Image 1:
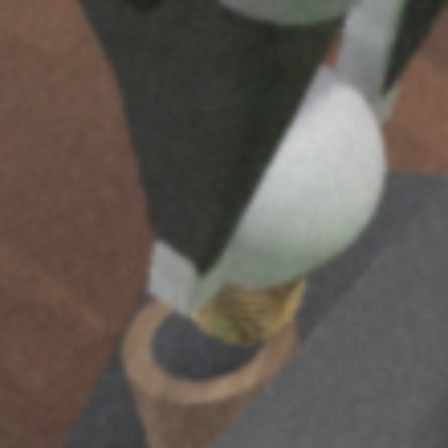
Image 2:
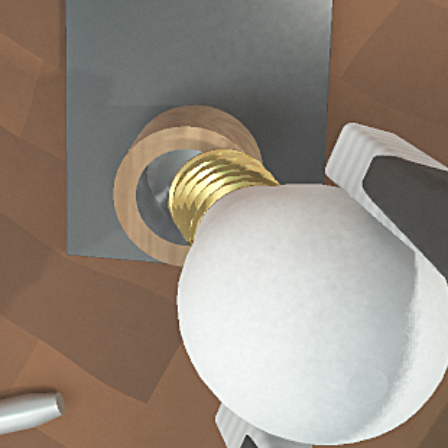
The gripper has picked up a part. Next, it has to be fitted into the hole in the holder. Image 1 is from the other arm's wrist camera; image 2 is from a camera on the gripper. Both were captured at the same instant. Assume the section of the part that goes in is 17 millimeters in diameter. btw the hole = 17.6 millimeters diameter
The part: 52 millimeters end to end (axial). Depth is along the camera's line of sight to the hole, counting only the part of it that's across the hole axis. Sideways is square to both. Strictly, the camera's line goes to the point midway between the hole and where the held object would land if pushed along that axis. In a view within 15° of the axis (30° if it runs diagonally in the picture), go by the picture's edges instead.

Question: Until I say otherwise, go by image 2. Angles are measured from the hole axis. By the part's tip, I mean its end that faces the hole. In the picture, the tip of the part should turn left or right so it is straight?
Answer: right

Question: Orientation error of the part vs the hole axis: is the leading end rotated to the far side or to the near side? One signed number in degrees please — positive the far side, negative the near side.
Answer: -4

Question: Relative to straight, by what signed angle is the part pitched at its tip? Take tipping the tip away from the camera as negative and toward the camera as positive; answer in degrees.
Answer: +4°

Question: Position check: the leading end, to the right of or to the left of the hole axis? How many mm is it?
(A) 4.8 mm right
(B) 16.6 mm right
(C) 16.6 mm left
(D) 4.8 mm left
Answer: A

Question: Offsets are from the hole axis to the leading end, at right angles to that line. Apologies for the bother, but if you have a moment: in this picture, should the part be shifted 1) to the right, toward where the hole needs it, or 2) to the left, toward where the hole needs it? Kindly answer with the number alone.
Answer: 2

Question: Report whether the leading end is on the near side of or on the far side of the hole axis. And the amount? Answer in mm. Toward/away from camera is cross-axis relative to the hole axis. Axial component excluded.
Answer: 3.8 mm to the near side

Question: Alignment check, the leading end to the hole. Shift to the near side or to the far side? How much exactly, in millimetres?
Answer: 3.8 mm to the far side
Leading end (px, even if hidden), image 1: (242, 297)
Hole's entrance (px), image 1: (209, 338)
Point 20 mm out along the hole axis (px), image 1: (184, 245)
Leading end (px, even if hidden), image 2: (217, 193)
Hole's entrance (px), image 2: (186, 198)
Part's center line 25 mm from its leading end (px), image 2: (273, 266)
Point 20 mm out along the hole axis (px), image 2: (176, 233)
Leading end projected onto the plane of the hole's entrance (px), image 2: (219, 183)
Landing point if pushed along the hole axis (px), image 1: (249, 328)
